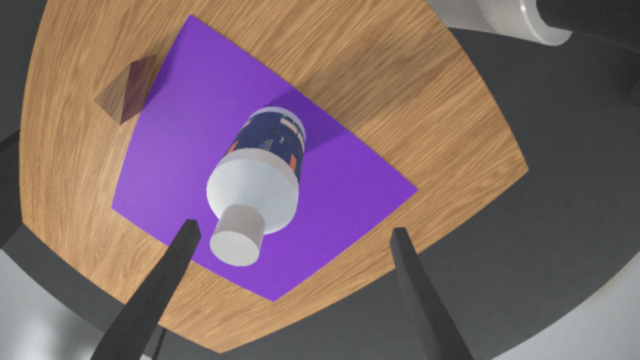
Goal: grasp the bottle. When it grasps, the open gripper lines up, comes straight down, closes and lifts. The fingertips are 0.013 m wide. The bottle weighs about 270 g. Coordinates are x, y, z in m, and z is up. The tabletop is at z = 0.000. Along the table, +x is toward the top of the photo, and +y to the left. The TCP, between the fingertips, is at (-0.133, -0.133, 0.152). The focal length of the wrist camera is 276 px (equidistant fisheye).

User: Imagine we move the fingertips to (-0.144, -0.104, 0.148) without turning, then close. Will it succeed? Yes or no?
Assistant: Yes
